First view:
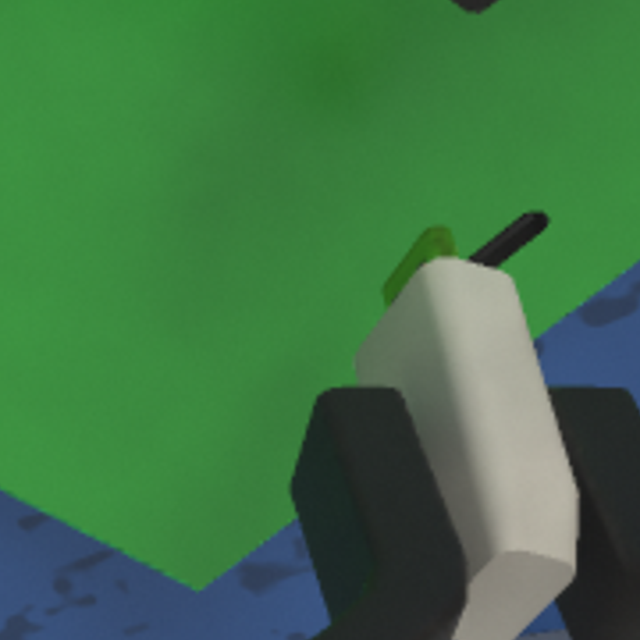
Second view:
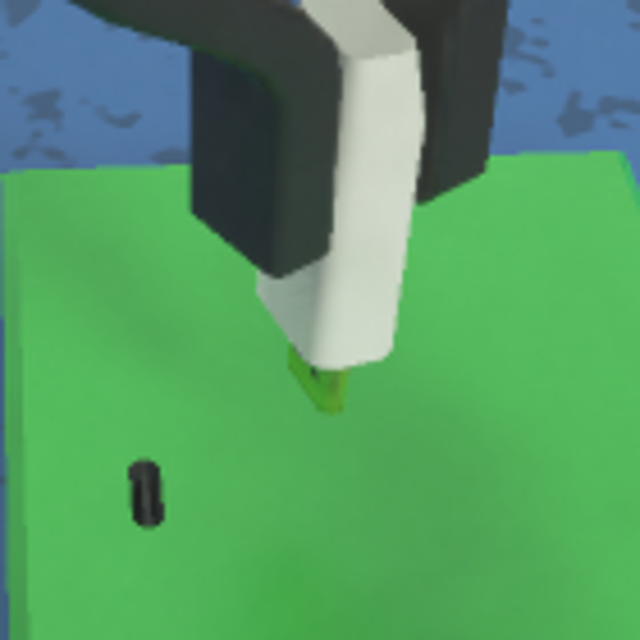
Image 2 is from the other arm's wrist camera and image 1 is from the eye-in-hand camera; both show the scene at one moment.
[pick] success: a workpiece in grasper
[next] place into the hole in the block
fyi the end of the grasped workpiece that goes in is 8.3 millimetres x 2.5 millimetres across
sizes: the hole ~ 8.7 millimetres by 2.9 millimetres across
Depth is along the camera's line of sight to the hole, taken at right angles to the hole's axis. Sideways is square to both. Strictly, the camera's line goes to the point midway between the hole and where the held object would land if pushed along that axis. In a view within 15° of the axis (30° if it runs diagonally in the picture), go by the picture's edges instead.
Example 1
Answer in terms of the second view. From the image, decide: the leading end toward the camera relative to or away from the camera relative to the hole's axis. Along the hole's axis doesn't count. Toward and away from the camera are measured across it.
Away

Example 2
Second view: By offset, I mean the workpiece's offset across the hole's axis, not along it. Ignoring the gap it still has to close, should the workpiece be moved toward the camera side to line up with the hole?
Yes

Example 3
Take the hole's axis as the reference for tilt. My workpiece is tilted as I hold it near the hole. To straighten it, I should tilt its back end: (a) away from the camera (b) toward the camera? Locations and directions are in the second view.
b

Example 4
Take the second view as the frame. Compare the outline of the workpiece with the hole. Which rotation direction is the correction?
Clockwise

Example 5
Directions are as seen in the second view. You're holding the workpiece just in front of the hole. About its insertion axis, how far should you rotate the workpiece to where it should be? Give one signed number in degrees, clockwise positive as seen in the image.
+18°

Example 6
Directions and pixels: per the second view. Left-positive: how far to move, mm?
14 mm

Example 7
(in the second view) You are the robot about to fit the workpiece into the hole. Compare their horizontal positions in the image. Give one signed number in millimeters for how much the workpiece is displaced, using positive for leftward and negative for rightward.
-14 mm

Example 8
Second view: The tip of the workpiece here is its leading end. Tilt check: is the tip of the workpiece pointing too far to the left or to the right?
left

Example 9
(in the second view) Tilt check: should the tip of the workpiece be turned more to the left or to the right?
right

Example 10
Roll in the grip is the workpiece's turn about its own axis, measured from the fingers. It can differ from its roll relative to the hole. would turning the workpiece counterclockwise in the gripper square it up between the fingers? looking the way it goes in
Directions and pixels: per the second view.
yes

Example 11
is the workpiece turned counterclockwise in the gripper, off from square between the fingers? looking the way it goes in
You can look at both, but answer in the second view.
no
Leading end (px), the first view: [416, 261]
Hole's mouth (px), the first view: [504, 245]
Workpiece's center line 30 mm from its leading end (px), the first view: [488, 544]
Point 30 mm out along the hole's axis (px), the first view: [610, 494]
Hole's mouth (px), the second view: [146, 493]
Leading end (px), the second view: [315, 387]
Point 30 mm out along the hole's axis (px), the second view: [147, 227]
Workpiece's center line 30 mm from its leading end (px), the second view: [350, 82]
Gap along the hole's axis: 12 mm
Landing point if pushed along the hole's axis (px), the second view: [307, 483]
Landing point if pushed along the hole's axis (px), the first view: [383, 172]
